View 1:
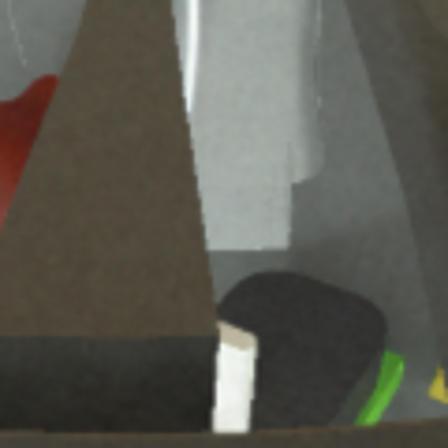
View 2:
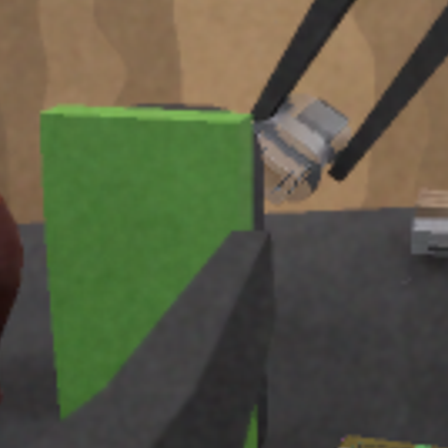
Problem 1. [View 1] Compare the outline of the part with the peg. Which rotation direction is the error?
Counterclockwise
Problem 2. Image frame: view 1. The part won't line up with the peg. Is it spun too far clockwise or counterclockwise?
It's spun 34° too far counterclockwise.
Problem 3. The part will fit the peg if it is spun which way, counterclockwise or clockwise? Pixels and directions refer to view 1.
clockwise
